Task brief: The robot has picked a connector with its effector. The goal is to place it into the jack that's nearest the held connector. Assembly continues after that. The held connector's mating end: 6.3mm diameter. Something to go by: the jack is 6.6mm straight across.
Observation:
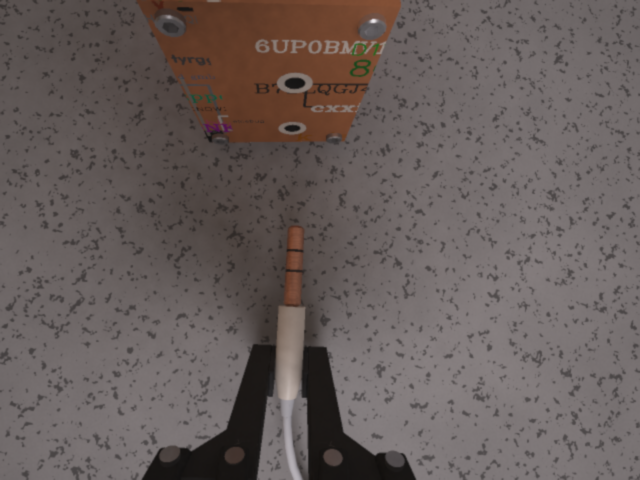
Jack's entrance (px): (292, 128)
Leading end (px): (296, 226)
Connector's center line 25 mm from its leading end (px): (292, 292)
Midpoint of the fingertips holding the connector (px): (289, 357)
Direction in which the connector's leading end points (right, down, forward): [0.05, -0.99, 0.14]
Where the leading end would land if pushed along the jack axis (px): (292, 127)
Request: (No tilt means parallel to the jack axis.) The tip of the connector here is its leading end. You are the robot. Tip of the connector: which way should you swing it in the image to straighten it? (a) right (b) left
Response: b
